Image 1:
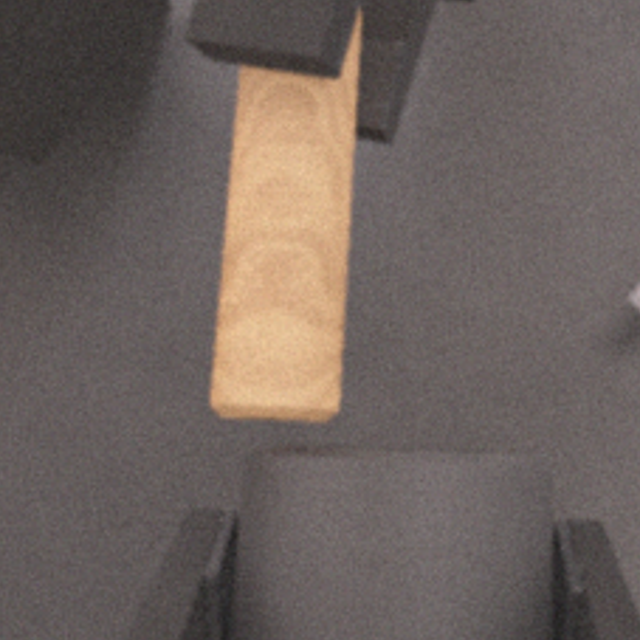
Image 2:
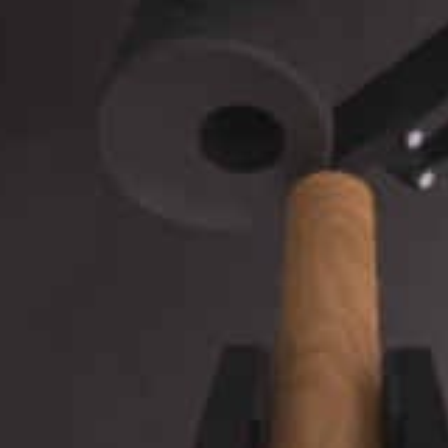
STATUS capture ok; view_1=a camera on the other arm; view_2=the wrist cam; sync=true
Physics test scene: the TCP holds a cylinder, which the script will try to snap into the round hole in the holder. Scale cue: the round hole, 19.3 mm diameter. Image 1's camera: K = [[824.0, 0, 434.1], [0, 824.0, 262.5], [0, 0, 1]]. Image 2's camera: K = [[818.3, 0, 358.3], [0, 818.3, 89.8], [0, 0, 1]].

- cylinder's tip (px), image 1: [274, 418]
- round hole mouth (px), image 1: [396, 448]
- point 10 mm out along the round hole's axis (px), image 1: [399, 388]
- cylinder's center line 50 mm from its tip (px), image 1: [297, 107]
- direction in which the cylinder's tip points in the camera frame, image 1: [-0.03, 0.98, -0.21]
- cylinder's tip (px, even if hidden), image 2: [330, 199]
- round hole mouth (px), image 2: [241, 140]
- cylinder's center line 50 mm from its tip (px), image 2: [326, 389]
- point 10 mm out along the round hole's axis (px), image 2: [236, 169]
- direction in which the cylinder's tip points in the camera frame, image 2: [-0.01, -0.56, 0.83]
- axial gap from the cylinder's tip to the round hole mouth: 3.9 mm
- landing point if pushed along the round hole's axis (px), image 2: [331, 187]
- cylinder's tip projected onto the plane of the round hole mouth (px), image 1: [272, 445]

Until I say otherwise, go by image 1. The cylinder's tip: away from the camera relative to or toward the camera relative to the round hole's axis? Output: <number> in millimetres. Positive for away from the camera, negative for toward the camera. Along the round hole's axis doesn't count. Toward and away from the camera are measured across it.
-13.9

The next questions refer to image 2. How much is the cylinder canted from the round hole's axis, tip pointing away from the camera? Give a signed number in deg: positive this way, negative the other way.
0
